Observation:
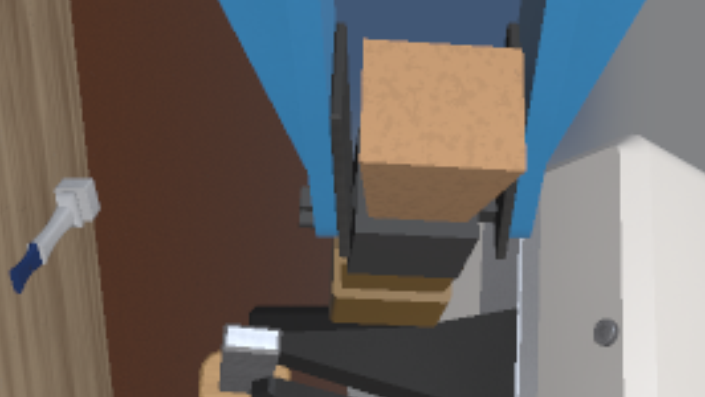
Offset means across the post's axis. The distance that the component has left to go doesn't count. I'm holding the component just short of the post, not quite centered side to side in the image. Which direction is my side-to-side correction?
Leftward.

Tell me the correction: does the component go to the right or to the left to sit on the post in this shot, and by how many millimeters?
To the left, 16.0 millimeters

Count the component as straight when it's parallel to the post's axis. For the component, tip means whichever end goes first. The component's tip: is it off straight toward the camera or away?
Away, by 3°.

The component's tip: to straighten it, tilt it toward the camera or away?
Toward, by 3°.

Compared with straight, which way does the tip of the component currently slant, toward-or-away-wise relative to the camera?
Away from the camera

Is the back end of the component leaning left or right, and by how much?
Left, 3°

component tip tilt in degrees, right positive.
3

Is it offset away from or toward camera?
Away

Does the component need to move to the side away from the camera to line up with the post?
No

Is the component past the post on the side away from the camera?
Yes
